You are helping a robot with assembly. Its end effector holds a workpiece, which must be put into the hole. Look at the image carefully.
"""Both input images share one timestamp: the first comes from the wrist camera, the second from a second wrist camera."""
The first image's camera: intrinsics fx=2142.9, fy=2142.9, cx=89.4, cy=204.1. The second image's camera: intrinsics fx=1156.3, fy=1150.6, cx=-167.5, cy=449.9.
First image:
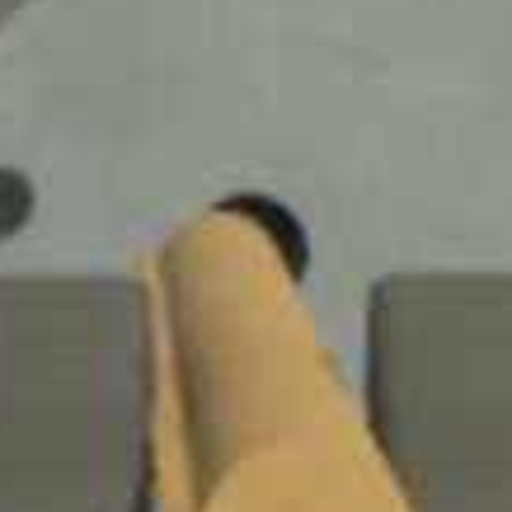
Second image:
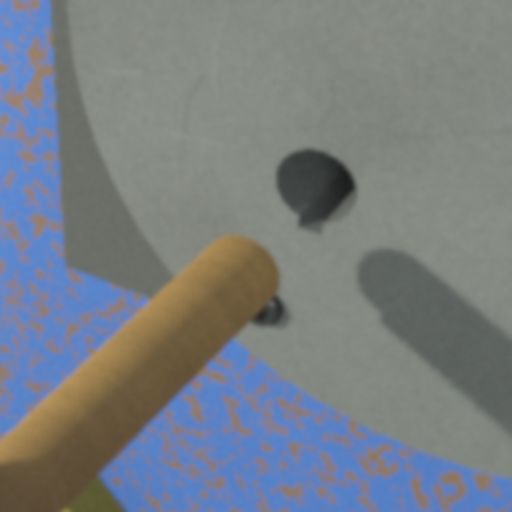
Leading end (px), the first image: (217, 272)
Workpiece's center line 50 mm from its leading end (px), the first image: (279, 465)
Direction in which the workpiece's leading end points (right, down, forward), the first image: [0.01, -0.13, 0.99]
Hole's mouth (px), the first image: (249, 252)
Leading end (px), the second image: (241, 270)
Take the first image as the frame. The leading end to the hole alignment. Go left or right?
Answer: Right
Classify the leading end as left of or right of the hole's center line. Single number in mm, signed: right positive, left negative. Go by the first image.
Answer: -2
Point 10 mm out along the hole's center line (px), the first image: (248, 275)
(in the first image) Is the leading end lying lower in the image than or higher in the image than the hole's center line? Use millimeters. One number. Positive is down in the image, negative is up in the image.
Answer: -1
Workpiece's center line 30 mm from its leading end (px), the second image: (60, 447)
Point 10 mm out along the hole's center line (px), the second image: (264, 241)
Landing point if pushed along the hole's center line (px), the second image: (307, 201)
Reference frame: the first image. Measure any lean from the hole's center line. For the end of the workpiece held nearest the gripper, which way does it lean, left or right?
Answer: right
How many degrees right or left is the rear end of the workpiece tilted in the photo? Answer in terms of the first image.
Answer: 4° right.
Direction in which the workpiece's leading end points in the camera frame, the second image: [0.68, -0.58, 0.46]
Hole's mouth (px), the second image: (315, 186)
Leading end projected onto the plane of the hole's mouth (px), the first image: (221, 243)
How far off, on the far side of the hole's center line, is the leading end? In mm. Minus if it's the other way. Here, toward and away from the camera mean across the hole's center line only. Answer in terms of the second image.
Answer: 2
